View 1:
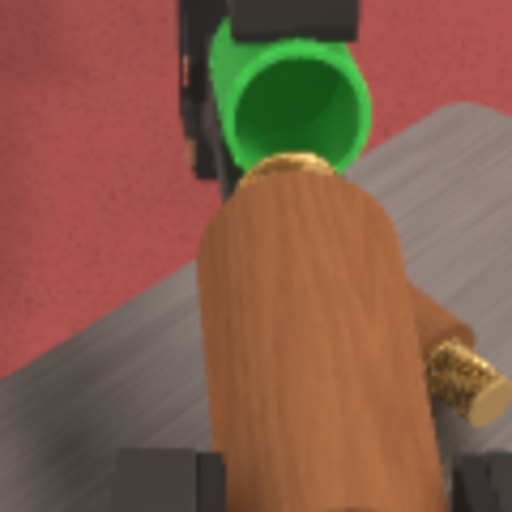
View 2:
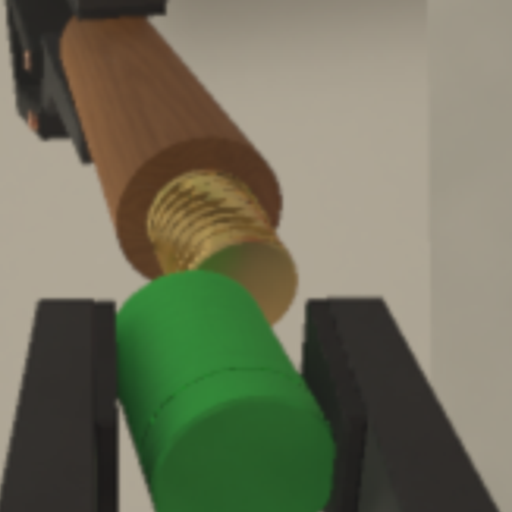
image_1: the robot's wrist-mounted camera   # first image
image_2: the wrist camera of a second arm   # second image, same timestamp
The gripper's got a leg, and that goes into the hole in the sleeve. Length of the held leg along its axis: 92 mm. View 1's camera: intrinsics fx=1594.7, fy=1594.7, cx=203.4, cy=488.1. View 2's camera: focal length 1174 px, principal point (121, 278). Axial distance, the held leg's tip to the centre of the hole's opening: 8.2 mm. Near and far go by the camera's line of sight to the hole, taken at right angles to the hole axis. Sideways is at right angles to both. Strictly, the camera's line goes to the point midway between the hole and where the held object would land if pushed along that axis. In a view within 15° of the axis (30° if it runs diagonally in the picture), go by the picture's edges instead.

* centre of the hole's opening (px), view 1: (297, 120)
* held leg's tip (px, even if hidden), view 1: (290, 209)
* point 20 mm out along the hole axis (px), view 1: (316, 172)
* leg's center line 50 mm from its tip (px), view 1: (314, 378)
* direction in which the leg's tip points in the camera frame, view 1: [0.00, -0.50, 0.87]
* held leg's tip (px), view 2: (241, 292)
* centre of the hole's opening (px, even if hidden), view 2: (185, 341)
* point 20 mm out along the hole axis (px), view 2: (151, 267)
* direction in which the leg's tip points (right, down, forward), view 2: [0.19, 0.50, -0.84]
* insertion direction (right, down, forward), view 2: [0.18, 0.45, -0.87]
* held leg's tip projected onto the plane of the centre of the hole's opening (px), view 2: (259, 323)
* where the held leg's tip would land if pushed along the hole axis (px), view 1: (284, 187)
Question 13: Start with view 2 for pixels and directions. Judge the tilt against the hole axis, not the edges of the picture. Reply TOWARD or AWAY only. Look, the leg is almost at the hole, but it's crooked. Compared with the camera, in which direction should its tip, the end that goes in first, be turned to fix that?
TOWARD
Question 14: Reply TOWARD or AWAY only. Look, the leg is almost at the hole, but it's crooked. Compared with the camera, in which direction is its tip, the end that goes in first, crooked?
AWAY
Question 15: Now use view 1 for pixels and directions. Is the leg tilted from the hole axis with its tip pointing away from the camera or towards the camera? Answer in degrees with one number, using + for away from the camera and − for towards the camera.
2.0
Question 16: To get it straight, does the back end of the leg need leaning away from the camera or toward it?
Away from the camera
